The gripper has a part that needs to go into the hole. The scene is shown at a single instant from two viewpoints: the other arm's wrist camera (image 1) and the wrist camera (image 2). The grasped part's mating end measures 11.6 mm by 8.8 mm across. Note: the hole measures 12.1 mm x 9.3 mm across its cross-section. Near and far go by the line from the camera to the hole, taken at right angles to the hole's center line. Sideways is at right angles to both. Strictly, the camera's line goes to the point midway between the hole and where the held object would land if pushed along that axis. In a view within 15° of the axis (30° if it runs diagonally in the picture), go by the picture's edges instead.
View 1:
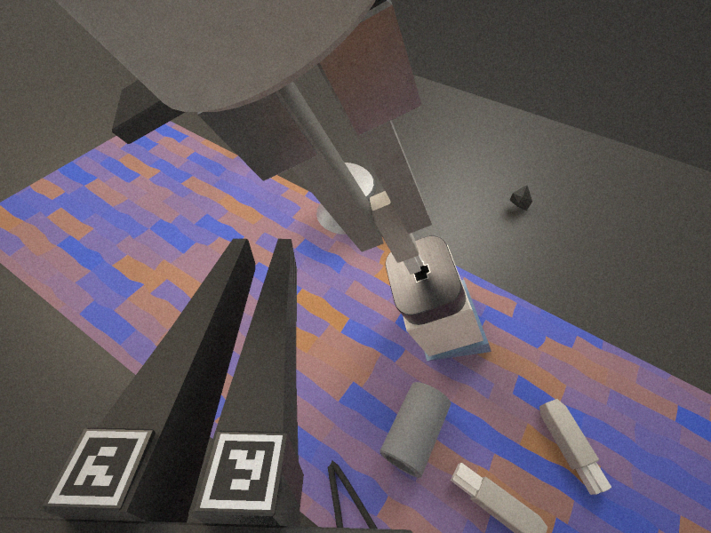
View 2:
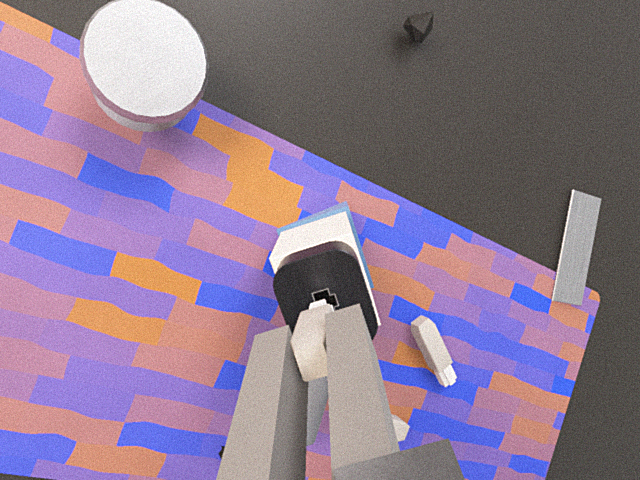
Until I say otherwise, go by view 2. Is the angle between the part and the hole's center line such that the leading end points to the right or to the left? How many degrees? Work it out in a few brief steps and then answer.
Leading end at (321, 313)
50 mm back along its center line: (314, 356)
If it were straight, that would be at (320, 373)
The difference has a component of 6.2 px to the left
At about 3.07 px/mm, that's 6.2 / 3.07 = 2.0 mm
Its tail end leans asin(2.0 / 50) = 2° that way, so its leading end points to the right
Final answer: Right, 2°
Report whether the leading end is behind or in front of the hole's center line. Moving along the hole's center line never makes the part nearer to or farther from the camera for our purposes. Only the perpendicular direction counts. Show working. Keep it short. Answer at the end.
View 2: leading end at (321, 313), hole at (324, 303)
View 1: leading end at (413, 265), hole at (419, 271)
Let g be the gap along the axis, d the offset away from view 2's camera, and s the offset to the right in view 2
s ≈ -1.0 mm
In view 2 it looks 4.4 mm out along the axis: 0.36 g + 0.93 d + 0.01 s = 4.4
In view 1 it looks 4.8 mm out along the axis: 0.51 g - 0.75 d - 0.42 s = 4.8
Solving: g = 9.9 mm, d = 0.9 mm
Final answer: Behind
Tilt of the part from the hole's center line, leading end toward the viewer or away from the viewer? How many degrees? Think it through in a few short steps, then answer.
Leading end at (321, 313)
50 mm back along its center line: (314, 356)
If it were straight, that would be at (320, 373)
The difference has a component of 16.5 px toward the viewer
At about 2.8 px/mm, that's 16.5 / 2.8 = 5.9 mm
Its tail end leans asin(5.9 / 50) = 7° that way, so its leading end points away from the viewer
Final answer: Away, 7°
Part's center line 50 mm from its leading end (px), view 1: (384, 208)
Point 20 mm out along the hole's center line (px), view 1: (410, 255)
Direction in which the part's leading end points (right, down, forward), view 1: [0.41, 0.56, 0.72]
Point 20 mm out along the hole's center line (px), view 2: (324, 321)
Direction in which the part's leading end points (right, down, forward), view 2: [0.06, -0.10, 0.99]
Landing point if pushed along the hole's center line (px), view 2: (322, 305)
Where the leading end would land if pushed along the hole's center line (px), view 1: (417, 272)
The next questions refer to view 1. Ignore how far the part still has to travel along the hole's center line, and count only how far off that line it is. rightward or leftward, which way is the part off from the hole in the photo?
leftward
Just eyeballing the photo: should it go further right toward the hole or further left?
It should go further right.
